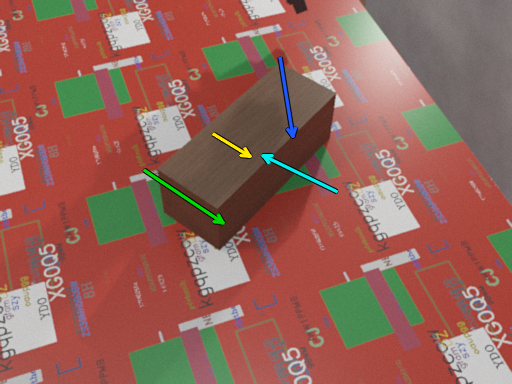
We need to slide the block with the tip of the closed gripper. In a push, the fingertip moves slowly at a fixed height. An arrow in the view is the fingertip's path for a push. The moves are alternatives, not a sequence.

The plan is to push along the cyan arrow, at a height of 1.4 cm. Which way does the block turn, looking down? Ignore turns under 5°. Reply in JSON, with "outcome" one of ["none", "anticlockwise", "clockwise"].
{"outcome": "anticlockwise"}

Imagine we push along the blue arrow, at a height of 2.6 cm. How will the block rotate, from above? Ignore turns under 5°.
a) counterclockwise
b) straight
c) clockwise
c
